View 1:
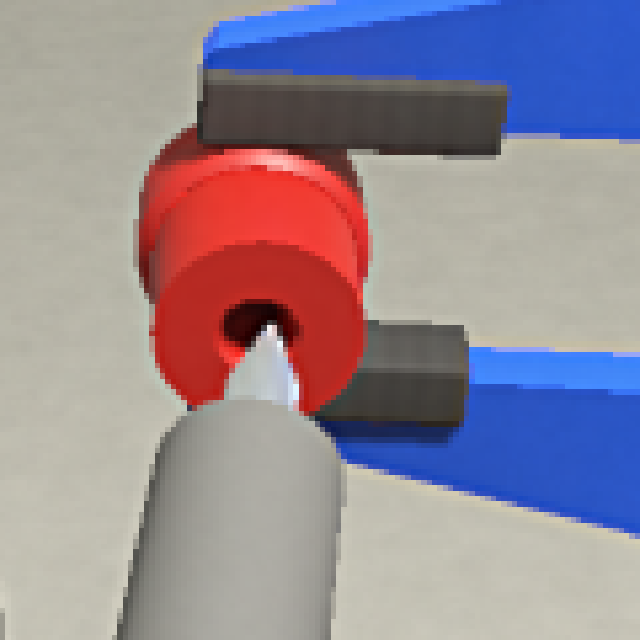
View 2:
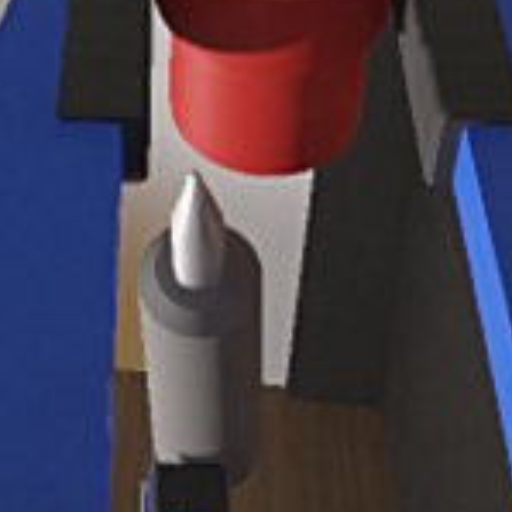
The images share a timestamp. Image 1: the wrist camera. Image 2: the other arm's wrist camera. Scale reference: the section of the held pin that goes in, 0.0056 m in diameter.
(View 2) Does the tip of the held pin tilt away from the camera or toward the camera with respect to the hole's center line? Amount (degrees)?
7° toward
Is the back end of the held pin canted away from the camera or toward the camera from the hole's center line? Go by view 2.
Away
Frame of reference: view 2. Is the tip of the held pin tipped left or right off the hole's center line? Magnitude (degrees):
2° left
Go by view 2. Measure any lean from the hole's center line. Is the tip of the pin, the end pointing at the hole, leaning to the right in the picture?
No
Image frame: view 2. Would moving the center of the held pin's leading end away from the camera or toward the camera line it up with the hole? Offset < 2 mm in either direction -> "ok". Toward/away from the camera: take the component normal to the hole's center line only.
ok
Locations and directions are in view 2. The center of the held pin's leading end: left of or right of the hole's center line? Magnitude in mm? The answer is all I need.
7 mm left
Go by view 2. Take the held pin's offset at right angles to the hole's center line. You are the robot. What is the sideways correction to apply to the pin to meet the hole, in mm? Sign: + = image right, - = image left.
+7 mm
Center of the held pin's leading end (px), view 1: (271,330)
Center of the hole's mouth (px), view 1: (257,335)
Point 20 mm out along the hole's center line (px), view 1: (266,467)
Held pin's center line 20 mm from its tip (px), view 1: (247,480)
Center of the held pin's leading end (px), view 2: (195,174)
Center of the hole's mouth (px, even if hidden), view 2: (264,101)
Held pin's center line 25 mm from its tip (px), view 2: (201,302)
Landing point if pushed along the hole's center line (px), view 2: (196,103)
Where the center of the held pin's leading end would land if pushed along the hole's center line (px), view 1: (267,269)
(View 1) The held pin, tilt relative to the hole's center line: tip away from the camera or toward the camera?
Toward
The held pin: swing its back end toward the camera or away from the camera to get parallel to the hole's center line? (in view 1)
Toward
